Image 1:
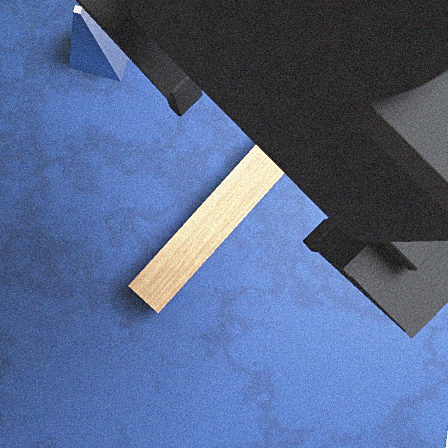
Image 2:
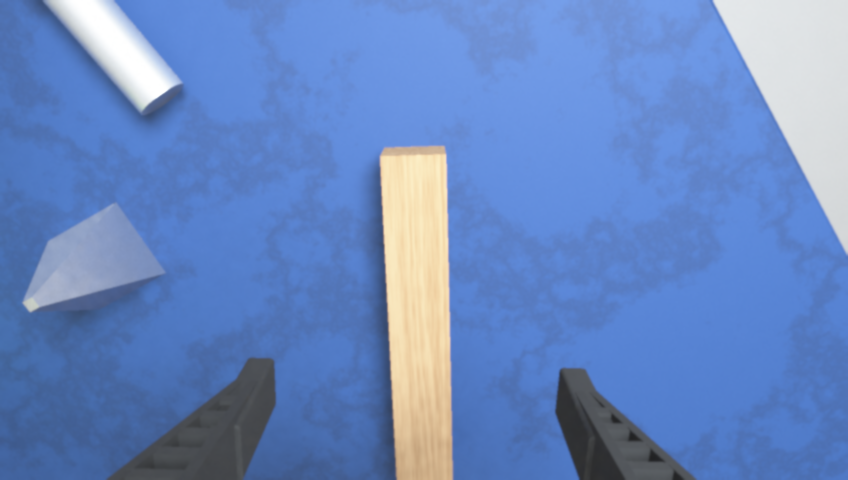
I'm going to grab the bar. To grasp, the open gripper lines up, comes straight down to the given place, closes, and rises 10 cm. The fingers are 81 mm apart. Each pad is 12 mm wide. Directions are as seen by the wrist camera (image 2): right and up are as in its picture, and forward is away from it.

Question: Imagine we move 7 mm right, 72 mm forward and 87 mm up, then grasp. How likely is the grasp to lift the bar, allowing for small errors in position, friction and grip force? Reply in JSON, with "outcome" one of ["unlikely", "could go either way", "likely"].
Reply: {"outcome": "could go either way"}
